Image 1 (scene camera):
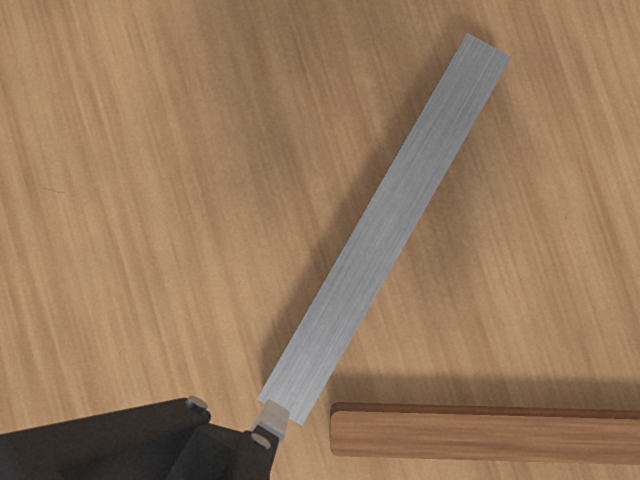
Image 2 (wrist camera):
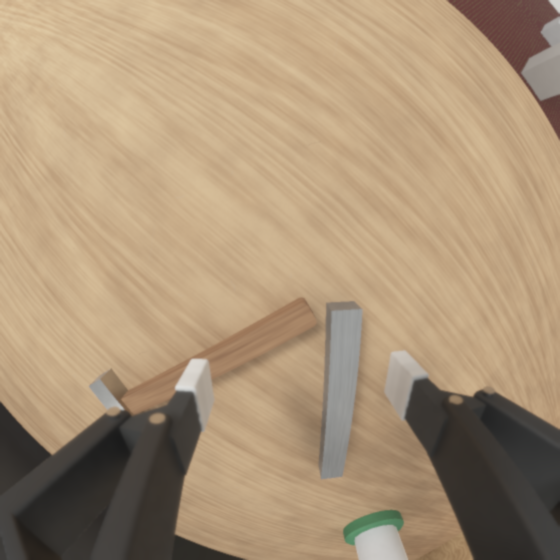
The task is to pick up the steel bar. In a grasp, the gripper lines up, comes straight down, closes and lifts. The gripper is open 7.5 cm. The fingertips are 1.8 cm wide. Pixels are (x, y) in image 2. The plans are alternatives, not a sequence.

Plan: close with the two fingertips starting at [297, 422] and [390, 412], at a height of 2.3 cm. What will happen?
The fingers miss it, and close on air.

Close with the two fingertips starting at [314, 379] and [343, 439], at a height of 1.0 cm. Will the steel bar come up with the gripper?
No.

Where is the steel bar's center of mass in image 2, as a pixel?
[337, 407]
